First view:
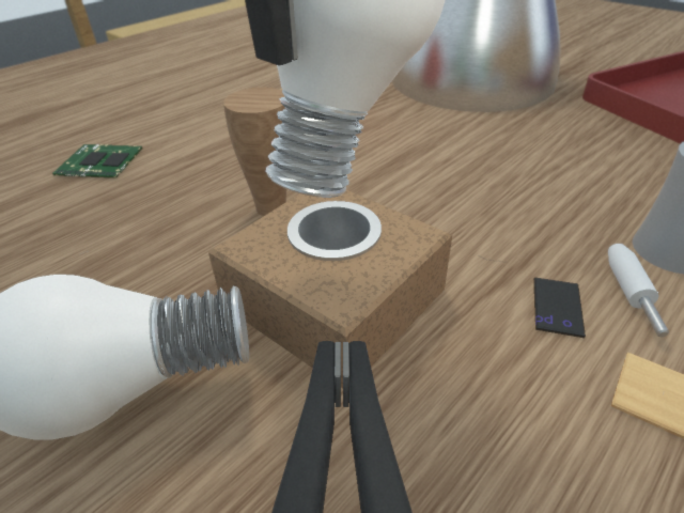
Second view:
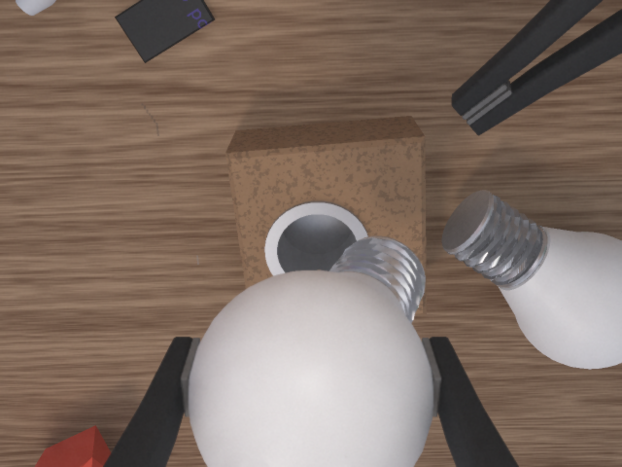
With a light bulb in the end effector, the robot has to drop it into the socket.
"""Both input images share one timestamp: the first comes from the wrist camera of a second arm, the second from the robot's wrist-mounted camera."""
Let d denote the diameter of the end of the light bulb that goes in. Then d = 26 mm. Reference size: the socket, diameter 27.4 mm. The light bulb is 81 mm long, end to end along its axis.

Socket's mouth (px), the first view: (334, 227)
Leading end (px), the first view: (306, 182)
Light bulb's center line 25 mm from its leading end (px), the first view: (325, 101)
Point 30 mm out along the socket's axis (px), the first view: (331, 156)
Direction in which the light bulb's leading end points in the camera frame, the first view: [-0.25, 0.87, 0.42]
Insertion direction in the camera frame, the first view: [0.03, 0.77, 0.64]
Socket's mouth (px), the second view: (317, 251)
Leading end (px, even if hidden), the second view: (382, 275)
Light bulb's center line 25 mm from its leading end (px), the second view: (356, 317)
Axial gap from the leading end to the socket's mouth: 31 mm
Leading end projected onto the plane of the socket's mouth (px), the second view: (372, 231)
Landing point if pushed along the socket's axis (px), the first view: (312, 258)
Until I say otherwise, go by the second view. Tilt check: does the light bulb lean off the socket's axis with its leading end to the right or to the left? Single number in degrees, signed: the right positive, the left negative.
21
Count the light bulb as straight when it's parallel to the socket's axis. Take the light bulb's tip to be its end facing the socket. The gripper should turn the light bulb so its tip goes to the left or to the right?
So the tip goes to the left.
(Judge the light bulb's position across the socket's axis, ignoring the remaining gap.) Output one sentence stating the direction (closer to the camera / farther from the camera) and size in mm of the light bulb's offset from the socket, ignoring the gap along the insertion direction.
The light bulb is 5 mm closer to the camera.
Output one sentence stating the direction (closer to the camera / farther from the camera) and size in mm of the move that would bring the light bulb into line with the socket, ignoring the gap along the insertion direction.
Move it 5 mm farther from the camera.
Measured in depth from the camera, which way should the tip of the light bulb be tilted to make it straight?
Toward the camera
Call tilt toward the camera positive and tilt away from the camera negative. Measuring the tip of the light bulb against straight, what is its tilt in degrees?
-5°
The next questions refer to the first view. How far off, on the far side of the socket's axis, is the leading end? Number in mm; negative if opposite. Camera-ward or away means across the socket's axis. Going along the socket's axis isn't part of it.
-18
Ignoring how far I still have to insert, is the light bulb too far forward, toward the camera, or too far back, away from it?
It's too far forward.
